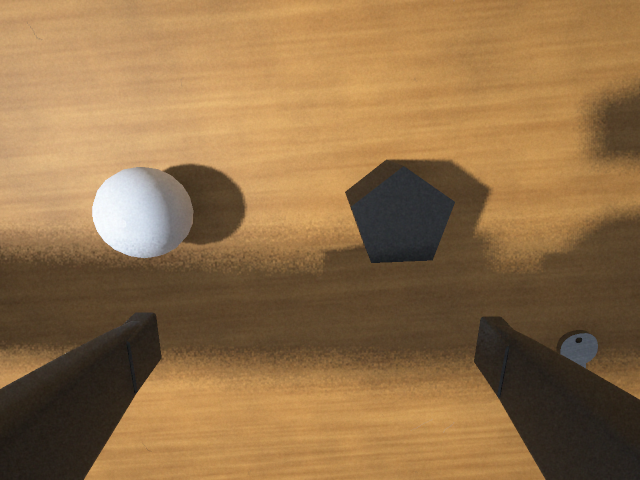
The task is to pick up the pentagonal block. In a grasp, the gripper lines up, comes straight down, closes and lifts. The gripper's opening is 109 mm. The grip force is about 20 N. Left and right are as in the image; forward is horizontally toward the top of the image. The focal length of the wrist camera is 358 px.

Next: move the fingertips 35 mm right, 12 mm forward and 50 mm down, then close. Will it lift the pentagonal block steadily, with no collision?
Yes

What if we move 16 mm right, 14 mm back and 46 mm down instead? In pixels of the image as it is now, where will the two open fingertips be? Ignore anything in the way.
(237, 309) and (465, 312)
